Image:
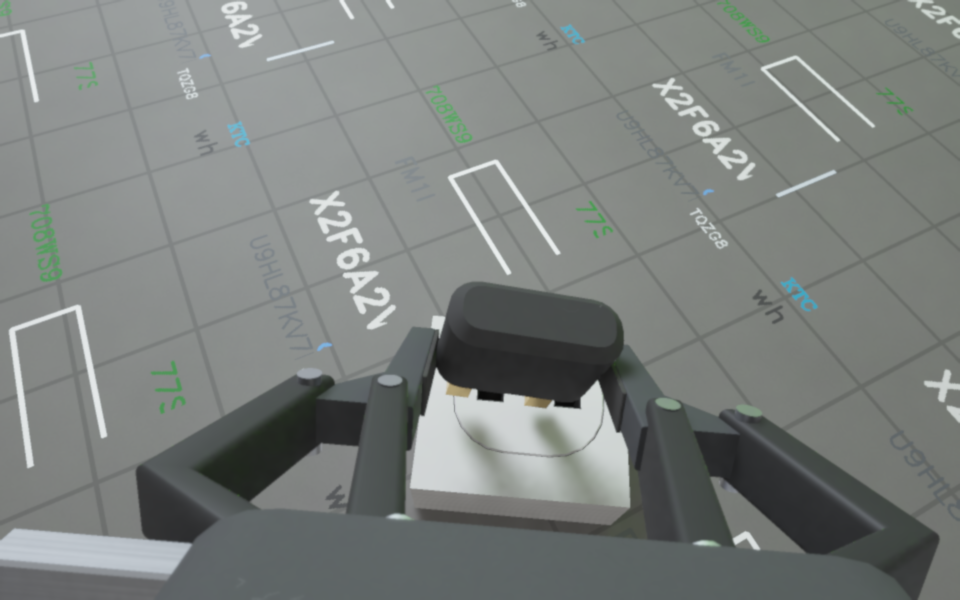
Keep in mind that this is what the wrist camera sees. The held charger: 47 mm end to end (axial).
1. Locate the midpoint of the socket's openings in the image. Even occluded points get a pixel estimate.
(529, 395)
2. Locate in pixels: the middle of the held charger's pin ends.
(496, 395)
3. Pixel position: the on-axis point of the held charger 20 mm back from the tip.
(512, 366)
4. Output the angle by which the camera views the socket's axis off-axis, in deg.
23
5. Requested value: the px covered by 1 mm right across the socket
3.5
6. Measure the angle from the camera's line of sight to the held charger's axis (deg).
24
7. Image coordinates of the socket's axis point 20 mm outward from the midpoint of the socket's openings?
(537, 366)
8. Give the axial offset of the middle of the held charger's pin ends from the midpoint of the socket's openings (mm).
5.0
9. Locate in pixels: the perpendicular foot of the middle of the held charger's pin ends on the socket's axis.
(531, 388)
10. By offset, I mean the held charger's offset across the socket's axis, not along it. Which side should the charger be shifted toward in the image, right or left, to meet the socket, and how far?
Right, 9.0 mm
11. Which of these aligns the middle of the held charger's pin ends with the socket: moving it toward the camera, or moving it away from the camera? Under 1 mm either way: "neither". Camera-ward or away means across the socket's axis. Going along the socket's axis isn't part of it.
Away
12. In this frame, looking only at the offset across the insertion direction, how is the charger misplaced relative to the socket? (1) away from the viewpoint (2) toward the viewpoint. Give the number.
2
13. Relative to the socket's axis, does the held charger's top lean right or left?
Right
